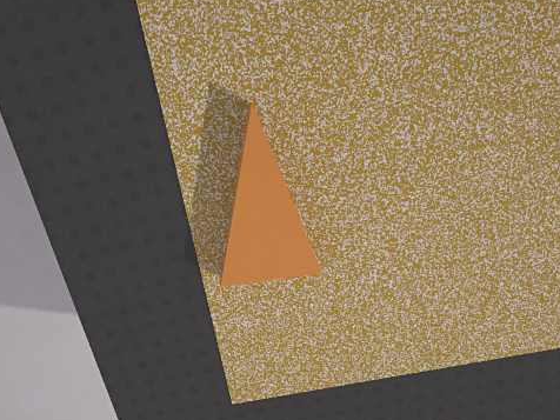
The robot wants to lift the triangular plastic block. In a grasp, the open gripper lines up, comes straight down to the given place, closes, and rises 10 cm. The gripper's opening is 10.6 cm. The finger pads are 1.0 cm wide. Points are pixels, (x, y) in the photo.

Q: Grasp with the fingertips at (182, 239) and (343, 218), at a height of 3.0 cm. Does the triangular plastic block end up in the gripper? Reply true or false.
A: false
